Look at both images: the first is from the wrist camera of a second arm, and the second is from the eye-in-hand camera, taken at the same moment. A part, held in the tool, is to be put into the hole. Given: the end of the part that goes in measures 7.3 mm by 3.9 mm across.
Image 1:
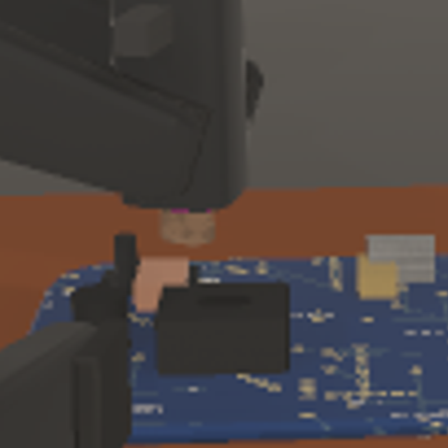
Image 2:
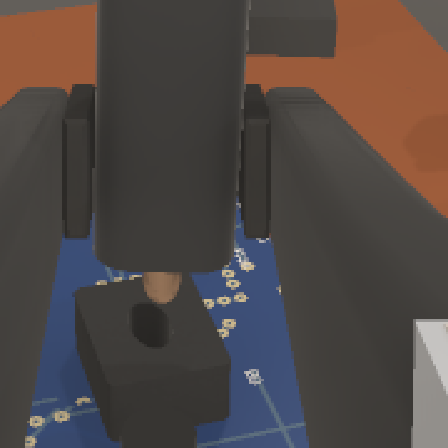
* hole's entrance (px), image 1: (223, 301)
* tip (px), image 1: (187, 239)
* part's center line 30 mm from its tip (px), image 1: (178, 18)
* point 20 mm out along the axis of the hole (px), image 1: (217, 158)
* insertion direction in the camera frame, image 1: [0.01, 0.96, 0.29]
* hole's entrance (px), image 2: (150, 324)
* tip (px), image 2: (161, 283)
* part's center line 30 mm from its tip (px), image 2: (171, 34)
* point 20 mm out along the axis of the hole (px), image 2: (149, 174)
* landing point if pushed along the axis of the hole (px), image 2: (161, 349)
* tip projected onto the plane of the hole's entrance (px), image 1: (190, 302)
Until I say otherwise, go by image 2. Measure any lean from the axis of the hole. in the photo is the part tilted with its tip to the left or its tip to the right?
left
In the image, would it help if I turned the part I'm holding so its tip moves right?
Yes
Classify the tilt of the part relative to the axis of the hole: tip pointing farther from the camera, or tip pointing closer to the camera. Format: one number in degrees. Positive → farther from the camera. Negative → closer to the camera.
-1
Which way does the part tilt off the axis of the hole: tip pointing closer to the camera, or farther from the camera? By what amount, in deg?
closer, 1°
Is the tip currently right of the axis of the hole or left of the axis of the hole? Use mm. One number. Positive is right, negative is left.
1.3
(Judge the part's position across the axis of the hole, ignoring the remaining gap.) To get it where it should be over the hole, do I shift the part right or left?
left
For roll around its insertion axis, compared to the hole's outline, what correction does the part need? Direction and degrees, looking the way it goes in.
Counterclockwise 16°
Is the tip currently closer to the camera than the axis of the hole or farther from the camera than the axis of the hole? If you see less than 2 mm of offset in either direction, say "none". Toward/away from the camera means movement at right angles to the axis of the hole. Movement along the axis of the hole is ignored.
closer
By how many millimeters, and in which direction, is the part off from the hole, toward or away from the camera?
4.1 mm toward the camera
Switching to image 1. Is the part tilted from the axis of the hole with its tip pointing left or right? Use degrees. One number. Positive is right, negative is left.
0
